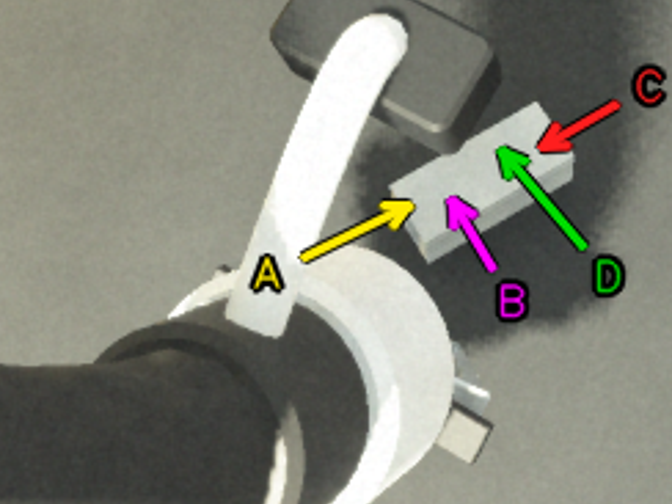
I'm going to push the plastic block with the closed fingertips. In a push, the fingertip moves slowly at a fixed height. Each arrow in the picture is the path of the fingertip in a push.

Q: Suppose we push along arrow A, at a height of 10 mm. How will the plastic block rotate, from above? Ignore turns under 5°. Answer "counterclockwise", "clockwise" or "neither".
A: neither
